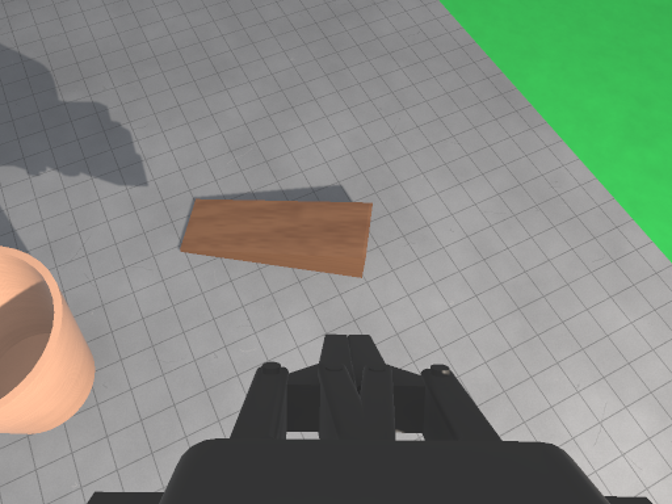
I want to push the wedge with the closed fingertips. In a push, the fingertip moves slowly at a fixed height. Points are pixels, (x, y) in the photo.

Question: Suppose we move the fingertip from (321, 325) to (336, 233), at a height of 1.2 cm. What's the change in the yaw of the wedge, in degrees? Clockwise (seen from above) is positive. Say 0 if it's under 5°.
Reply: -21
